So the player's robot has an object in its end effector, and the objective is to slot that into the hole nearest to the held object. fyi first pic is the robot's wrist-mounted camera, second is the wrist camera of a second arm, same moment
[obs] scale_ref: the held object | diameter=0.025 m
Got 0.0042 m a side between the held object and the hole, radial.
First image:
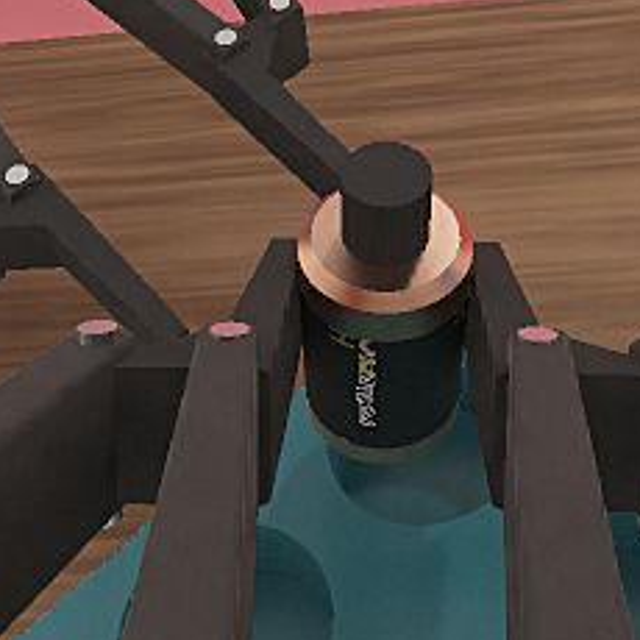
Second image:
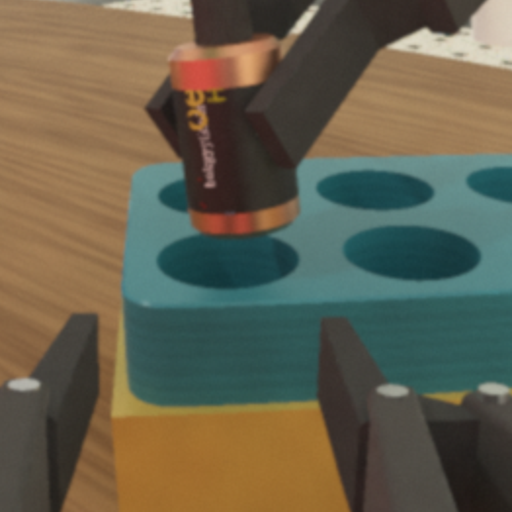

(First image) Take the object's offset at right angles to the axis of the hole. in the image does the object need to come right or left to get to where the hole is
right

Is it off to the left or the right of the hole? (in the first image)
left

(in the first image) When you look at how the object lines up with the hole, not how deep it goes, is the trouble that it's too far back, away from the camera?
Yes

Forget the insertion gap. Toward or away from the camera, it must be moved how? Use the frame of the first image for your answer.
Toward the camera

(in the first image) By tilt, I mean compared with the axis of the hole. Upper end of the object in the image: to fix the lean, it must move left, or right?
left

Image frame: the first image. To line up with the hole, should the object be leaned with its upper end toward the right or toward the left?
Its upper end should be leaned toward the left.
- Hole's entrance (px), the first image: [424, 433]
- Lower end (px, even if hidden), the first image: [382, 402]
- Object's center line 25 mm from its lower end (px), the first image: [384, 306]
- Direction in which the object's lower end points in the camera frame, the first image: [-0.01, 0.74, 0.67]
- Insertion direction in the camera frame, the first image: [0.13, 0.73, 0.67]
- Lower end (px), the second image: [246, 224]
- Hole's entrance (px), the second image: [228, 258]
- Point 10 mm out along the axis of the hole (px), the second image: [227, 218]
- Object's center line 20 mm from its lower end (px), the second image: [236, 137]
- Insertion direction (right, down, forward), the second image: [0.02, 0.93, 0.36]
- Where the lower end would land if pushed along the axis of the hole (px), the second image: [246, 264]
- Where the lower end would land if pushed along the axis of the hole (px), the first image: [390, 435]

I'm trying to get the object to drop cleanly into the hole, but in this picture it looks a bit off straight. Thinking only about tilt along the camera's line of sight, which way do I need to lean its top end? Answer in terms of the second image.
Toward the camera

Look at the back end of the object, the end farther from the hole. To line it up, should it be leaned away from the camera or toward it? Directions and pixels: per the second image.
Toward it

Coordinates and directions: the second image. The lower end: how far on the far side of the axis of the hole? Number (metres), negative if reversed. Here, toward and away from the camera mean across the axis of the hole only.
-0.004

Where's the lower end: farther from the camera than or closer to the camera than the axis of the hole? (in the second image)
Closer
